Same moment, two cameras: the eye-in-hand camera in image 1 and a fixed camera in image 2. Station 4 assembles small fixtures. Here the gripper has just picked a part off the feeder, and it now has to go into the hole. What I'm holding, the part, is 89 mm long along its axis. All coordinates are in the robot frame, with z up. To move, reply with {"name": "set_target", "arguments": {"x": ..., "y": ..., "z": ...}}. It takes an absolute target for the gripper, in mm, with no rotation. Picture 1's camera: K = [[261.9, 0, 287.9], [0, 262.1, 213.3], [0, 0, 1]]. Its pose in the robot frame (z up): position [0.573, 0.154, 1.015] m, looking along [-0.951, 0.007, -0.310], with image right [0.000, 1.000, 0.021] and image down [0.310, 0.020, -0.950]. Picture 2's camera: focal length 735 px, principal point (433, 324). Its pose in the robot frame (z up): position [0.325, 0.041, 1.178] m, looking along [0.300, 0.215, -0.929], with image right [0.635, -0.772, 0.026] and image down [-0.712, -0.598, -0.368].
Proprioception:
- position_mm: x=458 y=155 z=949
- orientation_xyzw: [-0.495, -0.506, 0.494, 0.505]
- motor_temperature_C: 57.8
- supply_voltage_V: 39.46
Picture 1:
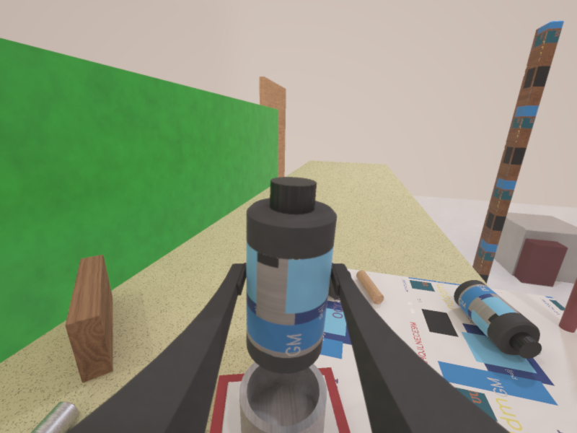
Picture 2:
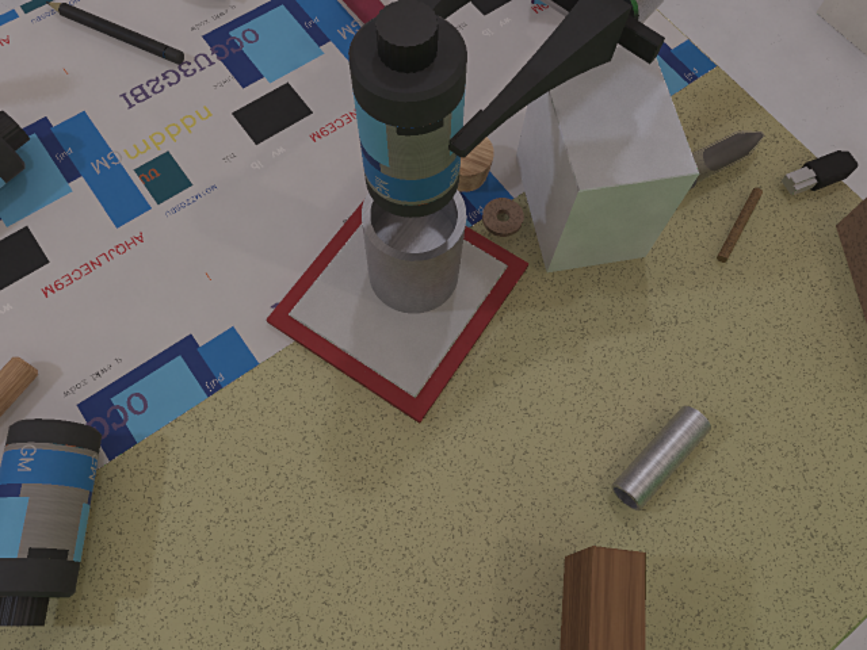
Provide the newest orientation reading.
[-0.495, -0.506, 0.494, 0.505]
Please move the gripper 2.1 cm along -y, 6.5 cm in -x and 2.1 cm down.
{"name": "set_target", "arguments": {"x": 393, "y": 134, "z": 928}}
